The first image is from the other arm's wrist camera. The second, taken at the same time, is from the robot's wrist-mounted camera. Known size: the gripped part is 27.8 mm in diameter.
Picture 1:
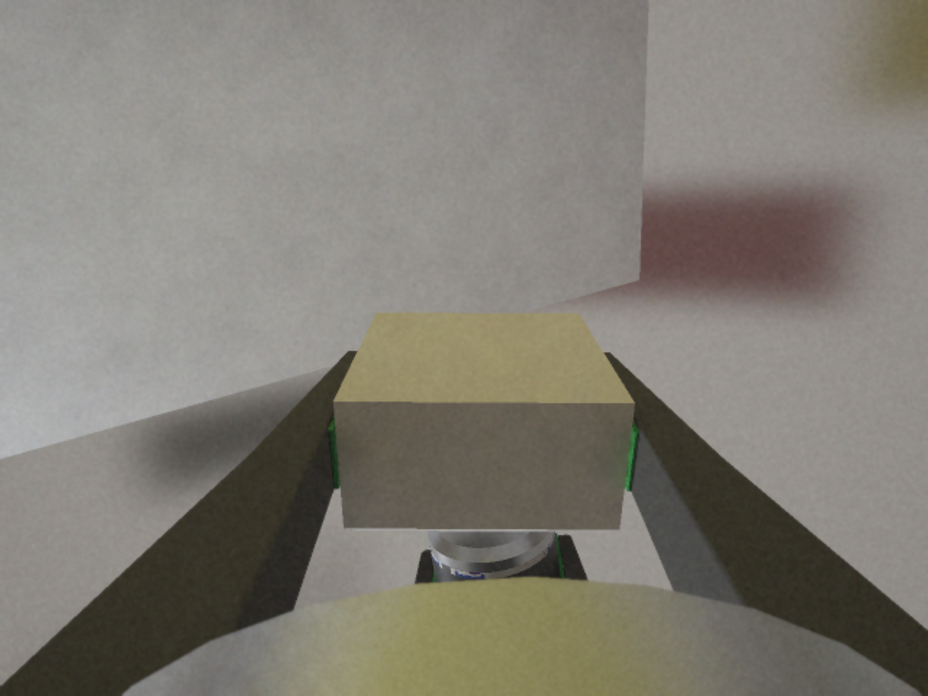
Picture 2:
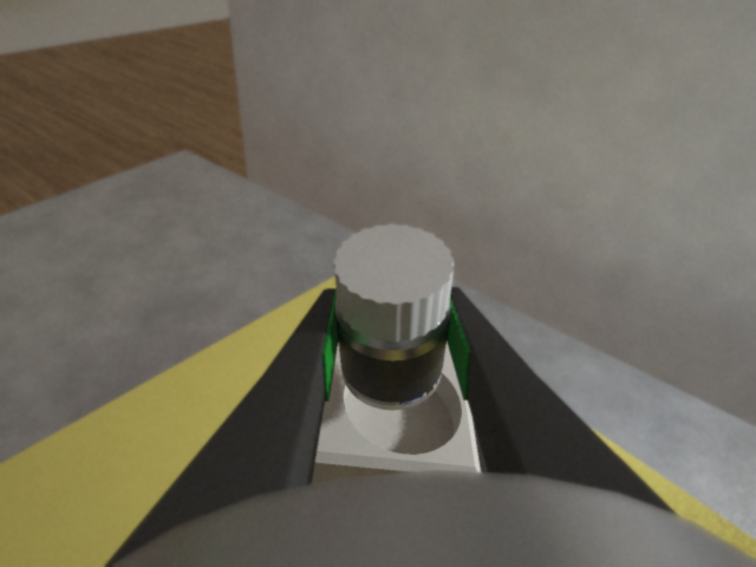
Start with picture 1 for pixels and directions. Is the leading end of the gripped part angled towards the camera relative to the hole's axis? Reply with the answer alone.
no
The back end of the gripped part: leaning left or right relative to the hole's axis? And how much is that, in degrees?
9 degrees right
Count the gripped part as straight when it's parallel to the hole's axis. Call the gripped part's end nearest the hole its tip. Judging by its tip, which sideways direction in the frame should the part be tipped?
Right
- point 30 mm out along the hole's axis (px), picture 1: (463, 584)
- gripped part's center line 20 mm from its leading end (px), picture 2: (392, 323)
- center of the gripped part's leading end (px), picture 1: (488, 514)
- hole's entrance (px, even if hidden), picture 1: (464, 472)
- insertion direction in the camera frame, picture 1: [0.01, -0.94, -0.35]
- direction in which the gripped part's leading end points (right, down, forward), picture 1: [-0.15, -0.95, -0.27]
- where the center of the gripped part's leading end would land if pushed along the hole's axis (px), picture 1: (489, 469)
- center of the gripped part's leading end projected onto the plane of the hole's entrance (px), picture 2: (385, 395)
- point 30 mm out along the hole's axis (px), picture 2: (424, 328)
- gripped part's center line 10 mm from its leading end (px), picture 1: (494, 553)
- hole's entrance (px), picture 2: (403, 399)
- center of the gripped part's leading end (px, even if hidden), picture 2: (391, 370)
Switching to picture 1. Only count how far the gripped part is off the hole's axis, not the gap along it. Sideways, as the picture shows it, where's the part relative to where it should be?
Too far right
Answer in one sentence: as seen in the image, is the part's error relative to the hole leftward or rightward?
Its error is rightward.
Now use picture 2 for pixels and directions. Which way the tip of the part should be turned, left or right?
It should be turned to the left.
